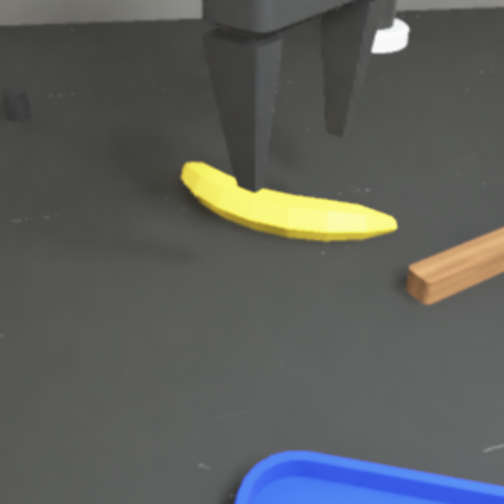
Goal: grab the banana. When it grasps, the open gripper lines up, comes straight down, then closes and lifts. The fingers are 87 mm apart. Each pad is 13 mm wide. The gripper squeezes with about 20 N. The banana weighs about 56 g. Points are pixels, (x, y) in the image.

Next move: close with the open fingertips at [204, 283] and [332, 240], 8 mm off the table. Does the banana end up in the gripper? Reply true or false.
false
